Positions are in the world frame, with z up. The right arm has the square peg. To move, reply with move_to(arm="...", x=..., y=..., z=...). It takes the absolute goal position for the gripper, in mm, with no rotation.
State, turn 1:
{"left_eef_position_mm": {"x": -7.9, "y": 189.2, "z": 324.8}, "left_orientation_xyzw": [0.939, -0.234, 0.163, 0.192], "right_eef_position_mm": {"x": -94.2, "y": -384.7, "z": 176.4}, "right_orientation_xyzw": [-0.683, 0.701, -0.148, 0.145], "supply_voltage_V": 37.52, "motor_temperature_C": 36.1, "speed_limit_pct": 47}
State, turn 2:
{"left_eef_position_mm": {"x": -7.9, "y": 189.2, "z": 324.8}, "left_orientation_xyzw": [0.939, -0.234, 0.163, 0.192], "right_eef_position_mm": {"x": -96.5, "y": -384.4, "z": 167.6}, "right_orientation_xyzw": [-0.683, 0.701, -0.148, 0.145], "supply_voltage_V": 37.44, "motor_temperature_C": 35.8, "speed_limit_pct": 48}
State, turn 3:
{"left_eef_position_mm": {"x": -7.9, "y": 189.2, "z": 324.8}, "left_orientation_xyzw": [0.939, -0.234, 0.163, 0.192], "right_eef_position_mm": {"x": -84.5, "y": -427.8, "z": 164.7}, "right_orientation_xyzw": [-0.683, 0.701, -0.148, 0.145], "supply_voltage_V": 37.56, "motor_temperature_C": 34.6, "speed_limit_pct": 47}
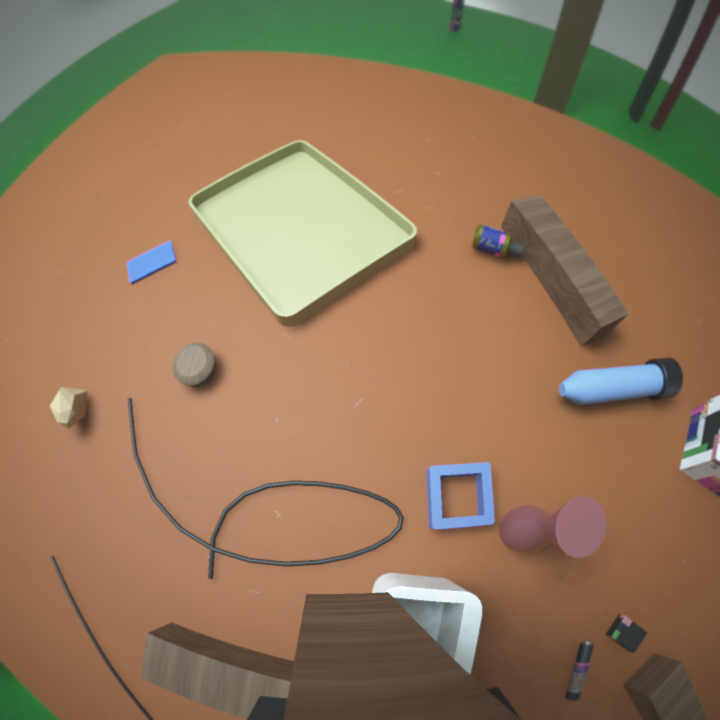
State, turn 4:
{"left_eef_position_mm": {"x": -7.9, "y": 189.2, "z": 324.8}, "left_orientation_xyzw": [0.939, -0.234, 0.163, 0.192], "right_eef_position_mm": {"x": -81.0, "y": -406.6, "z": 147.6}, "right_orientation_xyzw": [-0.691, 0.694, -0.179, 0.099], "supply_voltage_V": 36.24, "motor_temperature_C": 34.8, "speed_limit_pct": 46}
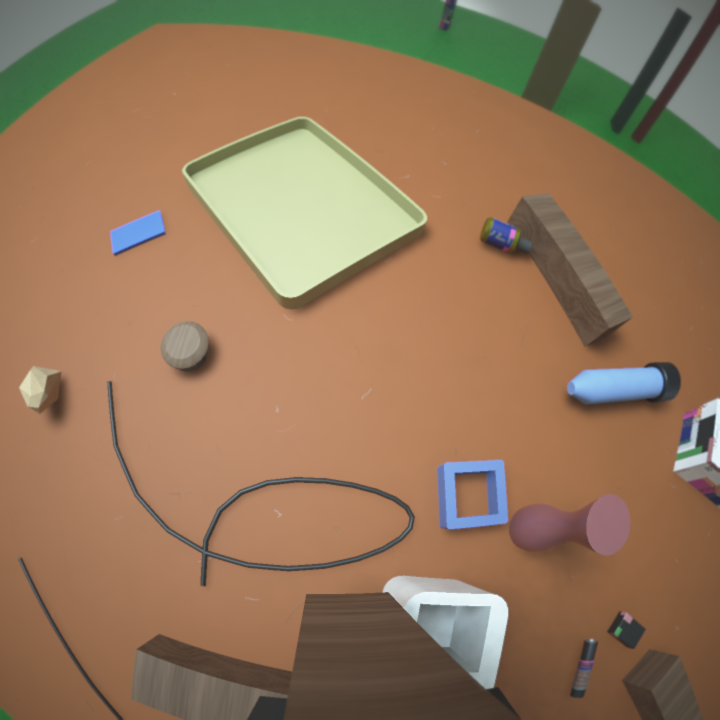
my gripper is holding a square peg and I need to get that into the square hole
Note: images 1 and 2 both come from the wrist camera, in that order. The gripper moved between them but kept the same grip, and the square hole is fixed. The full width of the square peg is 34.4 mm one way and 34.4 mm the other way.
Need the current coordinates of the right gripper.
{"x": -81.0, "y": -406.6, "z": 147.6}

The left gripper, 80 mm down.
move_to(arm="left", x=-7.9, y=189.2, z=244.8)

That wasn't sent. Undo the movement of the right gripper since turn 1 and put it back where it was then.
move_to(arm="right", x=-94.2, y=-384.7, z=176.4)
